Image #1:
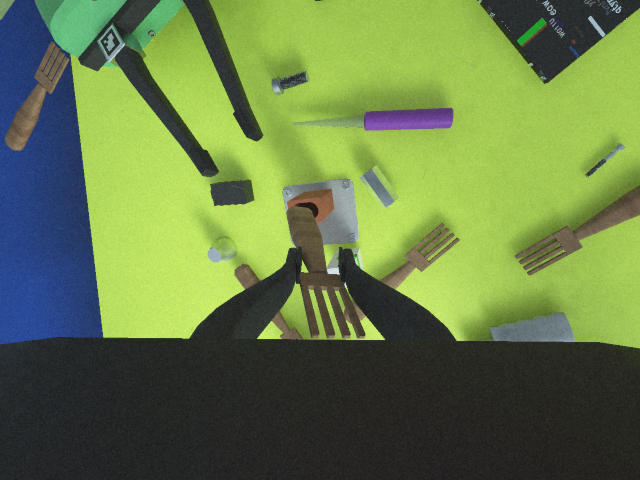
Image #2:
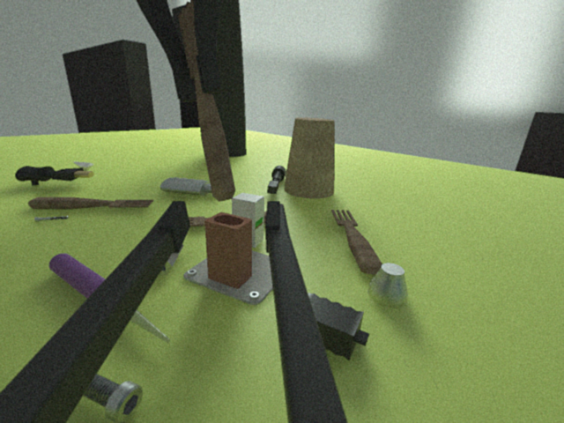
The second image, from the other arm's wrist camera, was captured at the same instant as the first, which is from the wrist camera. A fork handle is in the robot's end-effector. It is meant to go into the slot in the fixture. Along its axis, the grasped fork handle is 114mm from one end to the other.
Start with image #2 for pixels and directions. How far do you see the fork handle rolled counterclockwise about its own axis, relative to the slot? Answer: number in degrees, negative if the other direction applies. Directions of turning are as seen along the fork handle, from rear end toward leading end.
-19
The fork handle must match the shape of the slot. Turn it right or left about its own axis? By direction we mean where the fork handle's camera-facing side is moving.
Right
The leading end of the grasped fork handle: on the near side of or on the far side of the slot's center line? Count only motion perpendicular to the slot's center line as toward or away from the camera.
Near side
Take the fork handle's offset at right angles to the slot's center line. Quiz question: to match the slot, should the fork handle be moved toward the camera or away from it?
Away from it
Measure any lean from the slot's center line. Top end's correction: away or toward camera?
toward
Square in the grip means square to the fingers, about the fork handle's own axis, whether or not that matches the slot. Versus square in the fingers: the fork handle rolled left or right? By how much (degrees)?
Left, 9 degrees
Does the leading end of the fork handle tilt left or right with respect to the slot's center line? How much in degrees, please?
Right, 10 degrees
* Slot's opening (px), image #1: (305, 211)
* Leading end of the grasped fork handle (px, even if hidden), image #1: (298, 211)
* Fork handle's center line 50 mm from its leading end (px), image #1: (310, 247)
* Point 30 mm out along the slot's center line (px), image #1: (291, 221)
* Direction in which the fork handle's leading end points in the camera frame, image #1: [-0.18, -0.44, 0.88]
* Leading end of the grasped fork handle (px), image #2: (225, 200)
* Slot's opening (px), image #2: (228, 219)
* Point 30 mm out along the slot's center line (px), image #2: (227, 171)
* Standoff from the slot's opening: 14 mm
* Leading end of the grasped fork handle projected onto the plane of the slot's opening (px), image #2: (226, 221)
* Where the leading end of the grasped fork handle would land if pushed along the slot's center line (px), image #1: (304, 207)
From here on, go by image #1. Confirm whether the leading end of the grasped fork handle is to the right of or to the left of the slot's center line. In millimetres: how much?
0 mm
